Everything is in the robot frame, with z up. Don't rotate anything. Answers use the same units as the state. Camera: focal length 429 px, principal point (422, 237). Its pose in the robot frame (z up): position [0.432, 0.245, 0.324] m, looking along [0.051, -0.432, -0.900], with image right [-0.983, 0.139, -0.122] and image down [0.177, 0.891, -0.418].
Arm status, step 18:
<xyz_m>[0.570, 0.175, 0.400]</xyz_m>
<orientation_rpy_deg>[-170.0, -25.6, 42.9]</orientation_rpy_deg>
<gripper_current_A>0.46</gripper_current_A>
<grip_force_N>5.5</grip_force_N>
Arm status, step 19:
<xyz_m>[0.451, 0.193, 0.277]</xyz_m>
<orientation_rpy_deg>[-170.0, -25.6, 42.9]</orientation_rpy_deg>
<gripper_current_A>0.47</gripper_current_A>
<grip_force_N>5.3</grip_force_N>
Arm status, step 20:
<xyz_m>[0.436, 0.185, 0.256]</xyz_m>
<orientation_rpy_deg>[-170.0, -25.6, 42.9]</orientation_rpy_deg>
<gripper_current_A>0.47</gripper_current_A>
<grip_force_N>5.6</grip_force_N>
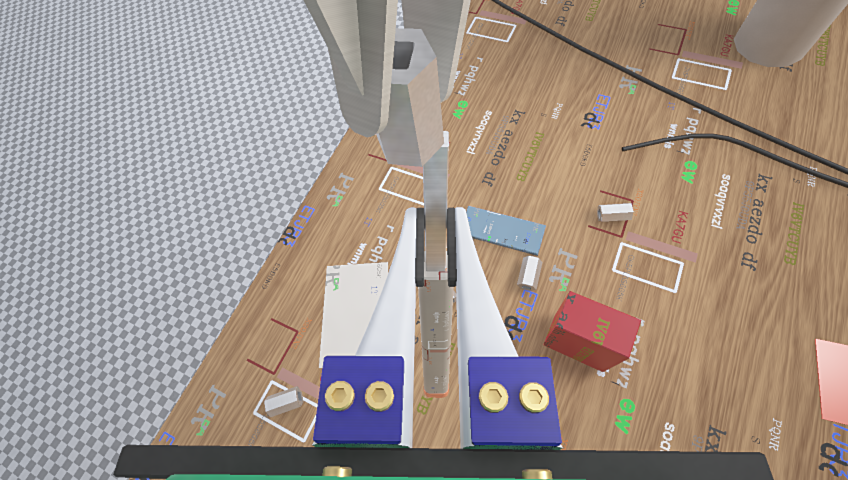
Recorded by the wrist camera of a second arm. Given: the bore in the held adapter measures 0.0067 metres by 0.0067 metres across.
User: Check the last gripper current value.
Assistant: 0.47 A

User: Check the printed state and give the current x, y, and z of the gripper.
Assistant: [0.436, 0.185, 0.256]

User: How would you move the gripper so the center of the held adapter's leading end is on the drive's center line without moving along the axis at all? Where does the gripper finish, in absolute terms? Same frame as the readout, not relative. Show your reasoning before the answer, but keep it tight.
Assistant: Now at [0.436, 0.185, 0.256]
Move by [-0.006, -0.005, -0.002]
x: 0.436 - 0.006 = 0.430
y: 0.185 - 0.005 = 0.180
z: 0.256 - 0.002 = 0.254
Answer: [0.430, 0.180, 0.254]

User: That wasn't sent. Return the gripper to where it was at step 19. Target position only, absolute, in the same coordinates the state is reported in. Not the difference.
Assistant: [0.451, 0.193, 0.277]

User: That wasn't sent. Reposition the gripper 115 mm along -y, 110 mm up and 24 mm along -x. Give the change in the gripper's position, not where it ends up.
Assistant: [-0.024, -0.115, 0.110]
